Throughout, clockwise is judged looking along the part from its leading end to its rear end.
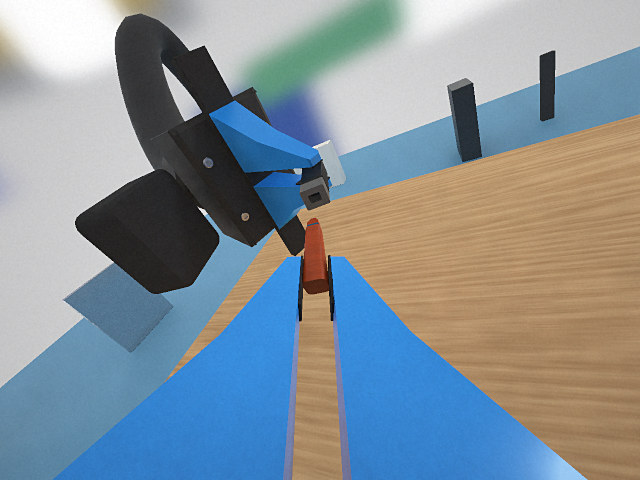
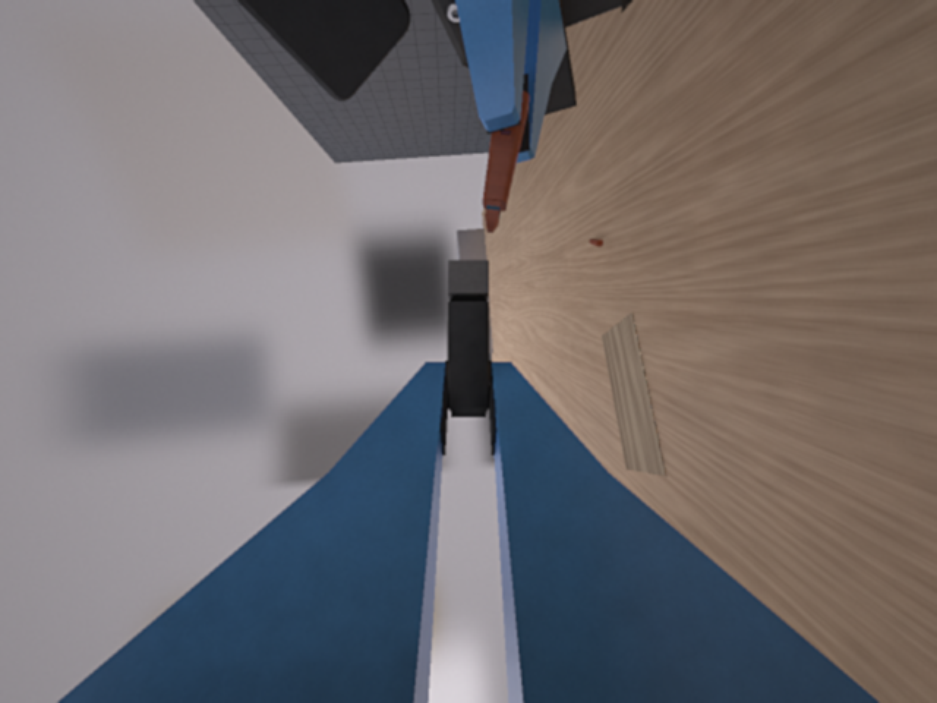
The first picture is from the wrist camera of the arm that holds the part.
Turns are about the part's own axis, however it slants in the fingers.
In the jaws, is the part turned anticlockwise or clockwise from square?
clockwise
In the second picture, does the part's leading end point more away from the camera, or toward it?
toward
